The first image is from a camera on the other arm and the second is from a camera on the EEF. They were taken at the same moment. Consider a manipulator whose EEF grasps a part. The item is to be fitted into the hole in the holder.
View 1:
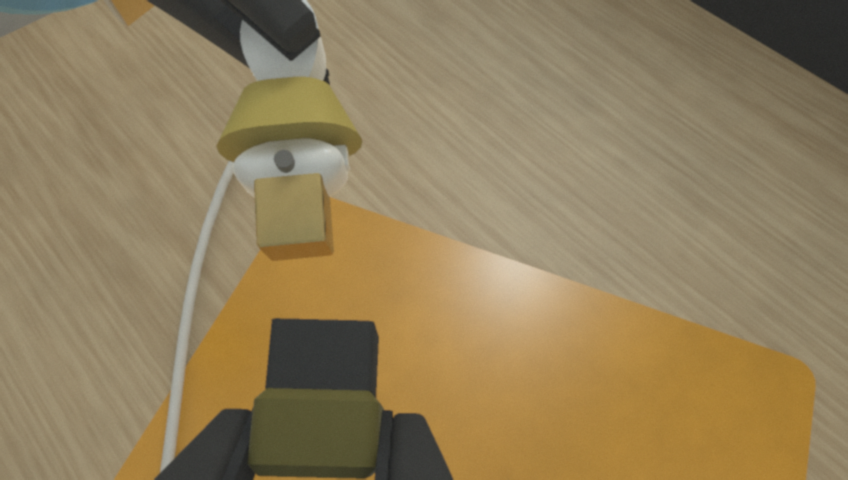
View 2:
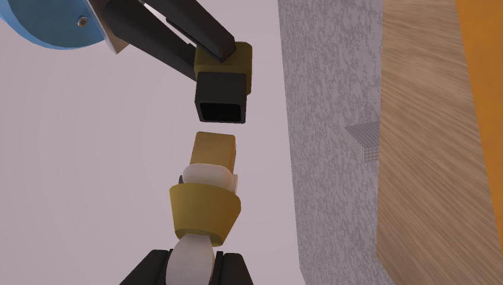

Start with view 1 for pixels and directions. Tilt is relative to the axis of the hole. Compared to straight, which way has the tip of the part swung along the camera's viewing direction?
Away from the camera
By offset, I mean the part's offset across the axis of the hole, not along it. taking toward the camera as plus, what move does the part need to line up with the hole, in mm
+1.3 mm
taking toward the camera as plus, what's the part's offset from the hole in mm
-1.3 mm
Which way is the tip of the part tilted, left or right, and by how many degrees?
Right, 8.0 degrees
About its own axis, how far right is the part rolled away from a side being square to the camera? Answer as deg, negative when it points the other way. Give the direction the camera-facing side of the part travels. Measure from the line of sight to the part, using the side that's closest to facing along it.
-9.0
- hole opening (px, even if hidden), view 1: (328, 328)
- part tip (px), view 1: (297, 251)
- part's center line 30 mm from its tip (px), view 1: (288, 99)
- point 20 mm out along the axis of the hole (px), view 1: (336, 220)
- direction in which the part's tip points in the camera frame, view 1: [0.10, 0.97, -0.24]
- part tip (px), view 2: (217, 142)
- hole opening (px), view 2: (221, 112)
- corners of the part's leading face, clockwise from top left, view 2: (197, 131), (234, 135), (235, 152), (201, 149)
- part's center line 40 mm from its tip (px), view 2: (193, 271)
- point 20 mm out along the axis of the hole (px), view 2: (216, 167)
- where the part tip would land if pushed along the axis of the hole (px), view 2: (220, 103)
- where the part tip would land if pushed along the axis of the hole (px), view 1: (290, 328)
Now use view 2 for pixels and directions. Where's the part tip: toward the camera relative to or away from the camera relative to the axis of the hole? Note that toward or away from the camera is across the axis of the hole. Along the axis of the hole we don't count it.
toward
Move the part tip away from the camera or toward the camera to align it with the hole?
away
